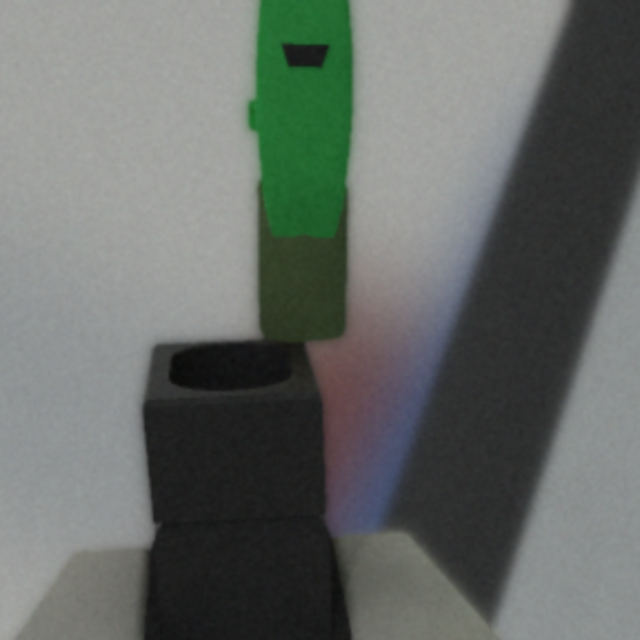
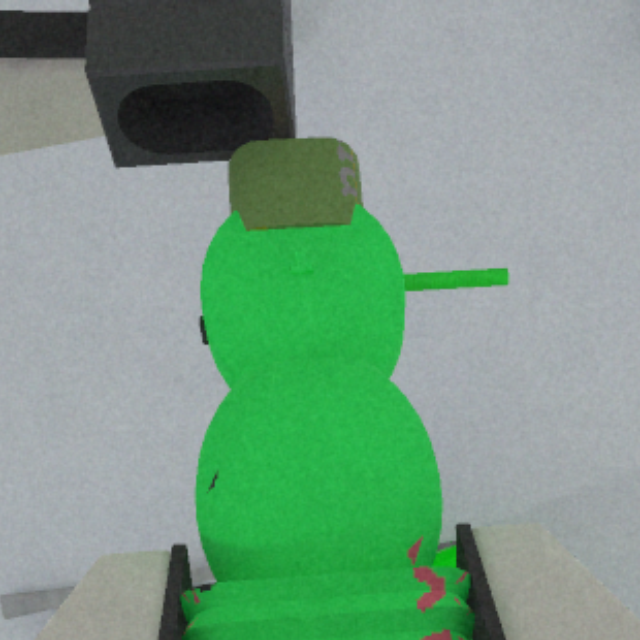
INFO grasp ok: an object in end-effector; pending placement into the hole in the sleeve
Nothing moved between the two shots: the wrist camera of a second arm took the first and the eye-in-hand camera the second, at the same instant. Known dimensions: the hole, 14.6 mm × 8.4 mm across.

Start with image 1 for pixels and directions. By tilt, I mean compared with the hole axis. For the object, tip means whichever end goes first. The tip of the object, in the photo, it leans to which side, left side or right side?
left
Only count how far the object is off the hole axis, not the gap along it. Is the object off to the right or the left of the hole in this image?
The right
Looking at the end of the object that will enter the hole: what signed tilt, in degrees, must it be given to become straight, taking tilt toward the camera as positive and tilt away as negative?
-1.5°
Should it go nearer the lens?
Yes
